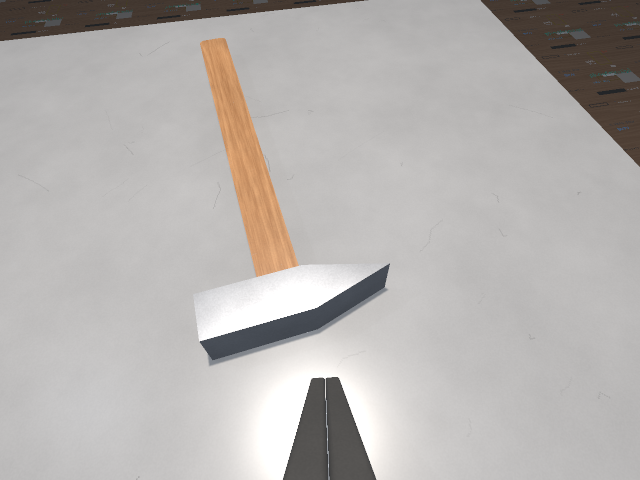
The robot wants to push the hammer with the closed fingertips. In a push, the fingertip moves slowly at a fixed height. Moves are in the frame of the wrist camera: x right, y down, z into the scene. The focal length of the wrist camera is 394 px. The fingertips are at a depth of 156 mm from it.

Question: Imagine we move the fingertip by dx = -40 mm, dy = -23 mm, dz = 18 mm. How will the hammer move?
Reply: It slides, and turns clockwise by about 10° (seen from above).

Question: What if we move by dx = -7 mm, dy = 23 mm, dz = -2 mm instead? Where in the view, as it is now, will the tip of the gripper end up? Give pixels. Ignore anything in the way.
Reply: (308, 446)

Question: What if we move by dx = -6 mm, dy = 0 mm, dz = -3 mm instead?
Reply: (308, 389)

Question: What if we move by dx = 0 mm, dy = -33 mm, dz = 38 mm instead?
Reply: (325, 290)

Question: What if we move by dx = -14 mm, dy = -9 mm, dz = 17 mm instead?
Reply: (292, 351)
